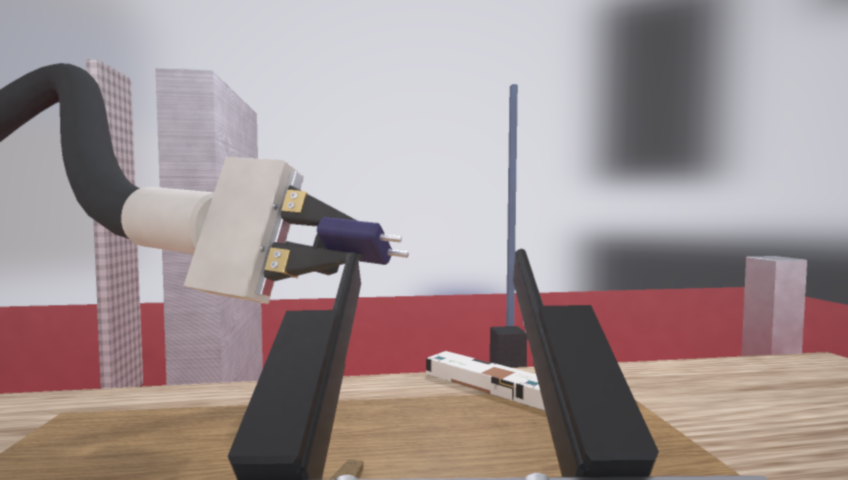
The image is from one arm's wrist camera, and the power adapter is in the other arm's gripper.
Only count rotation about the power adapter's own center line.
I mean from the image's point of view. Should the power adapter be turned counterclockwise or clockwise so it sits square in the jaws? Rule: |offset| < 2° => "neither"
counterclockwise

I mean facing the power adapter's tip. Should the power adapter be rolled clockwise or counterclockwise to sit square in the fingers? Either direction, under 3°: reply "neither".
counterclockwise

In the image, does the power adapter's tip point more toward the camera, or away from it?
toward
